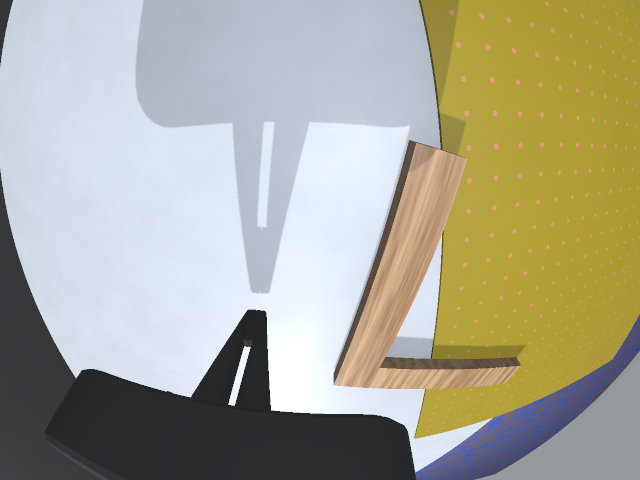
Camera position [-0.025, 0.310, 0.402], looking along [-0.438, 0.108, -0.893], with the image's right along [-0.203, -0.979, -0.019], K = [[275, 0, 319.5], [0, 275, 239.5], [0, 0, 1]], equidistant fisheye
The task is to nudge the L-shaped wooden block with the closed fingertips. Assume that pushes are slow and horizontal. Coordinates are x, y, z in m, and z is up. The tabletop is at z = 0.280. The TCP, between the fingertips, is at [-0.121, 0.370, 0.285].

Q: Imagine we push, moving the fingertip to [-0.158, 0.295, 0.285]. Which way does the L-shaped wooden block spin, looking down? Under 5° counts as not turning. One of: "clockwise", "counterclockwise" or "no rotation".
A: no rotation
